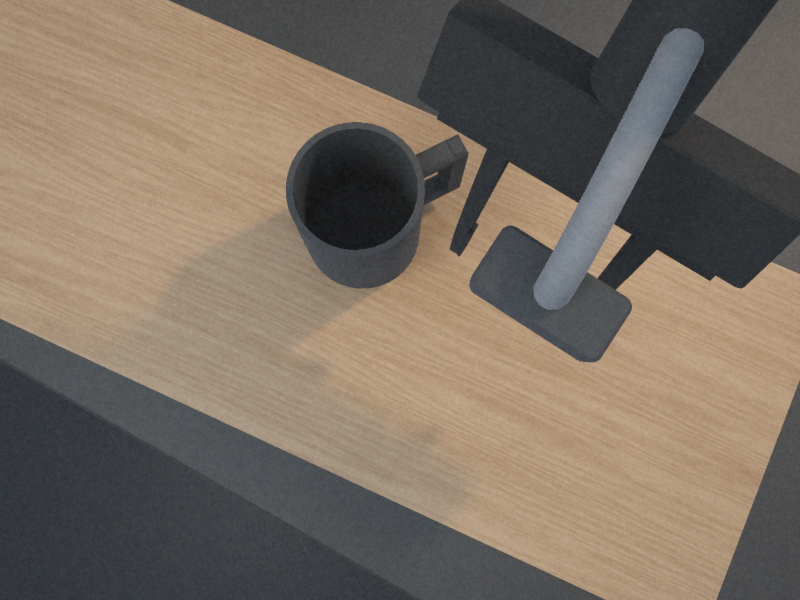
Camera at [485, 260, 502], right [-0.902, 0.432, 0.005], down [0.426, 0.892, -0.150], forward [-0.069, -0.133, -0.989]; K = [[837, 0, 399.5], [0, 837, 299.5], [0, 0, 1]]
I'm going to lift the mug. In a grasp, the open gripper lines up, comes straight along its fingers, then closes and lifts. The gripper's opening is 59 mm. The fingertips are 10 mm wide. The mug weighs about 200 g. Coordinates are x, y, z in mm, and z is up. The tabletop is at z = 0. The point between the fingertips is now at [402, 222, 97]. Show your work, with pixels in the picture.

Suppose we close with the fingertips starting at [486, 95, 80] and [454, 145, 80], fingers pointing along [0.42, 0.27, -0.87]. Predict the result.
Open fingertips: [258, 139] and [353, 197]
Their height above the table: 80 mm
Way in: clear.
The fingers overlap it by 22 mm from their tips.
Width at the pads: 5 mm
Once gripped, the pads press on it head-on.
Weight: about 200 g
Center of mass: [370, 210]
The pads can hold that.
Answer: It's held firmly, and lifts cleanly.
